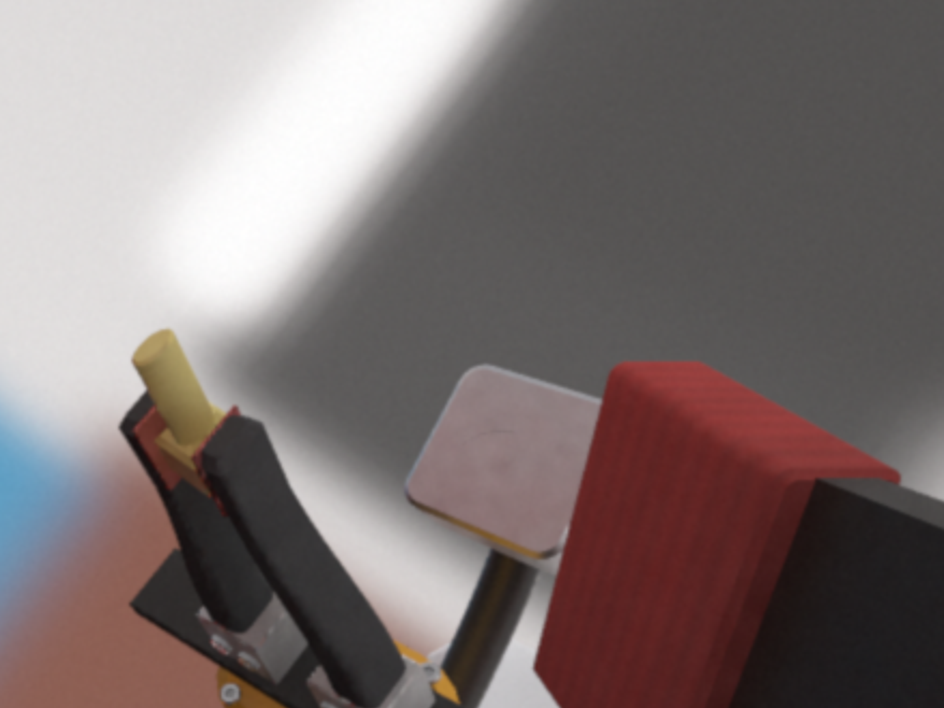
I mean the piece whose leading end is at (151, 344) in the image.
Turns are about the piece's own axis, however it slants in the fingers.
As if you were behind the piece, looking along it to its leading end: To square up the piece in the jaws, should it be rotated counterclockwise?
No

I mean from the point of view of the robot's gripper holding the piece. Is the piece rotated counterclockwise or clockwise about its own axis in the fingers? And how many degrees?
Counterclockwise, 9°

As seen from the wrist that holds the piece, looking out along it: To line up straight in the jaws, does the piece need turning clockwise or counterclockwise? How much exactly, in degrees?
Clockwise, 9°

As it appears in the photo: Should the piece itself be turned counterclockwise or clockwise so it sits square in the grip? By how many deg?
Counterclockwise, 9°
